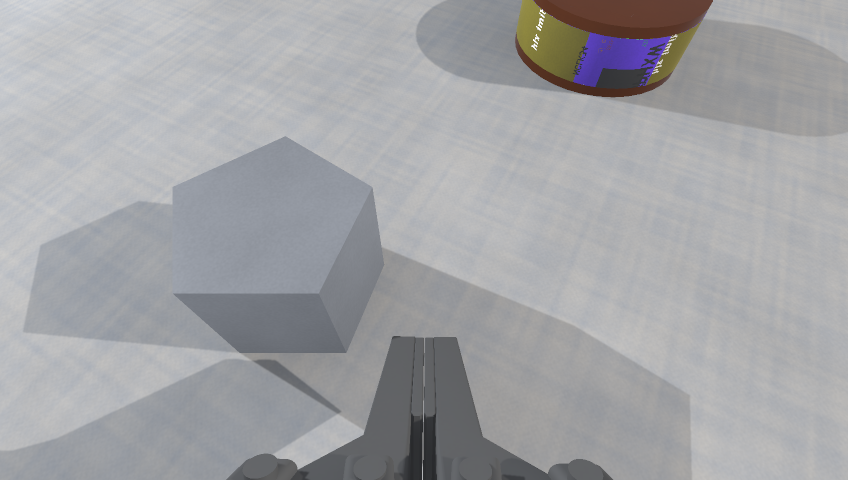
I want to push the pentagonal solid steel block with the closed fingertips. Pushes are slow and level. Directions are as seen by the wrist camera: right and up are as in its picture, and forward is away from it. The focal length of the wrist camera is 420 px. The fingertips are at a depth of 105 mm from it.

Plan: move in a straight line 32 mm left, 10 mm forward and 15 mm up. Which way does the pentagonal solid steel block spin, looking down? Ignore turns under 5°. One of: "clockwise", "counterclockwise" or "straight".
clockwise
